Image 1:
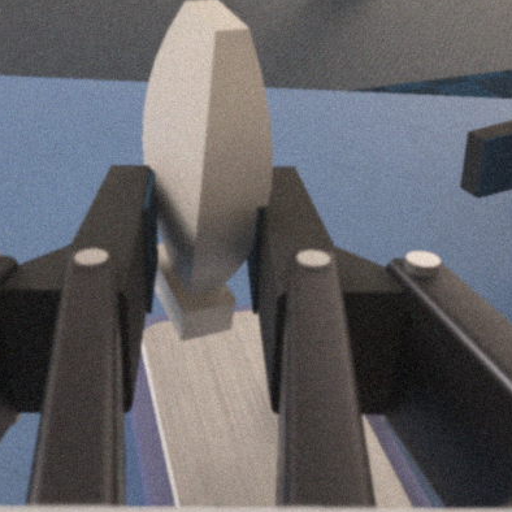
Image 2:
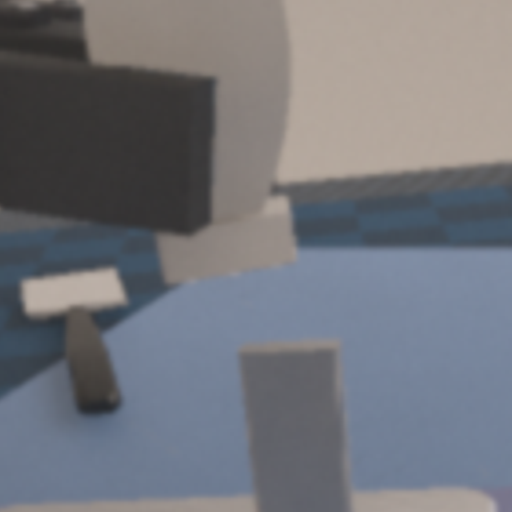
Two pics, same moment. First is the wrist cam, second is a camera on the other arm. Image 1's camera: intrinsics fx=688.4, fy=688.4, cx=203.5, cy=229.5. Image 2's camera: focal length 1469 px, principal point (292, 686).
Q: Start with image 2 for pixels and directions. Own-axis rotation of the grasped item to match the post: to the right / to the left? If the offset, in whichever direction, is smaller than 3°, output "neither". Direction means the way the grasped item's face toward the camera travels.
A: left
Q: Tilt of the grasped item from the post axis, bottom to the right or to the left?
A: right
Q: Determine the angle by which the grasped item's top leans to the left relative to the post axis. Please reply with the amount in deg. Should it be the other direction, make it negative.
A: 4
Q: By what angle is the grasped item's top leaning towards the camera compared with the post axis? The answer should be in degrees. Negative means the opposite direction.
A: 1
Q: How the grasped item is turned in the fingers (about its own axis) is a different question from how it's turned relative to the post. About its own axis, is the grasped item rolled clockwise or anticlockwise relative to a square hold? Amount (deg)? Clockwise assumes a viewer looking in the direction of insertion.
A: 22° anticlockwise
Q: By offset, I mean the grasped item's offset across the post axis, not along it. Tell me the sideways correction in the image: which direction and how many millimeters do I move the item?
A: Right, 7.6 mm
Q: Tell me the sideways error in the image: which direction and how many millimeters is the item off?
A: Left, 7.6 mm
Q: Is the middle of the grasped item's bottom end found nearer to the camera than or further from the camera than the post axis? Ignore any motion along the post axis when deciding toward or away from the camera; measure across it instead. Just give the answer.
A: further
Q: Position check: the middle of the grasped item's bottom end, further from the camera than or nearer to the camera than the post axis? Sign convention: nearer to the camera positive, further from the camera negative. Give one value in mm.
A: -36.8
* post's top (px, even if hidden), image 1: (316, 258)
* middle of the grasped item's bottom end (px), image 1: (188, 301)
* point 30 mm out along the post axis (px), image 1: (334, 149)
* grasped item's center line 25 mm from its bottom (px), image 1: (197, 207)
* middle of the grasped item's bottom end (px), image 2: (231, 265)
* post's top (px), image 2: (289, 345)
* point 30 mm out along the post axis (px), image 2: (269, 125)
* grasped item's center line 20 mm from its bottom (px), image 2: (208, 139)
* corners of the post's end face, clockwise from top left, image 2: (241, 343), (342, 338), (338, 348), (236, 353)
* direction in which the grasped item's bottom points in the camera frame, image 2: [0.16, 0.84, 0.52]
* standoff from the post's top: 3.4 mm
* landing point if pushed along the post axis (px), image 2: (233, 286)
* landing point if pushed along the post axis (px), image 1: (187, 313)
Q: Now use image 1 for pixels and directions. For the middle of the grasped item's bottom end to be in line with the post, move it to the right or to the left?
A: right
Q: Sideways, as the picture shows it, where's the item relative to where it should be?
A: Too far left
